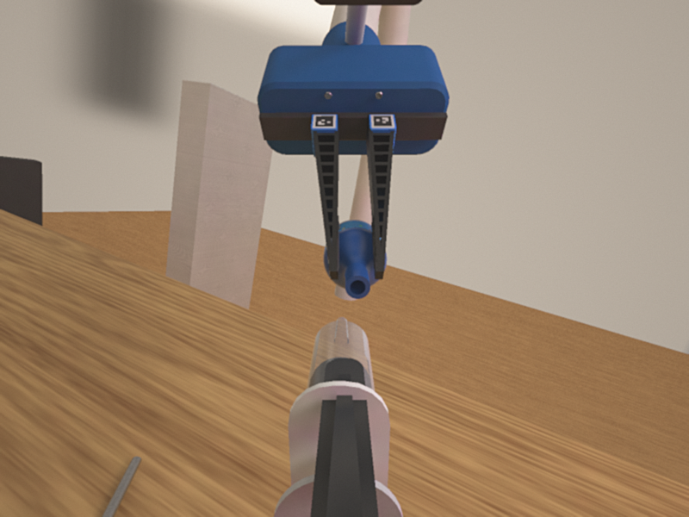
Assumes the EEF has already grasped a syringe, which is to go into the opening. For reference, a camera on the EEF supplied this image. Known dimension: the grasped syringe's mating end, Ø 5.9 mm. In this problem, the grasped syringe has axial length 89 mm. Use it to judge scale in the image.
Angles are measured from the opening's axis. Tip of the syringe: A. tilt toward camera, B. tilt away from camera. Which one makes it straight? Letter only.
A
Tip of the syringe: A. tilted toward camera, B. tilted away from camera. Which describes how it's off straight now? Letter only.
B
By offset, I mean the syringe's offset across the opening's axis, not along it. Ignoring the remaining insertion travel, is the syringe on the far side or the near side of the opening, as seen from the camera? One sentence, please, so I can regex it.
It is on the far side.
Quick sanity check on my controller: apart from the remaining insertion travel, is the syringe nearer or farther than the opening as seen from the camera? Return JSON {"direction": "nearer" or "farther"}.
{"direction": "farther"}
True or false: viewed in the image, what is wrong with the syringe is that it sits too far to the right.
False
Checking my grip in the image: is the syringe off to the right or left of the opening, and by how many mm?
Left, 7.8 mm
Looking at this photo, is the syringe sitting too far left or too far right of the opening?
It's sitting too far left.
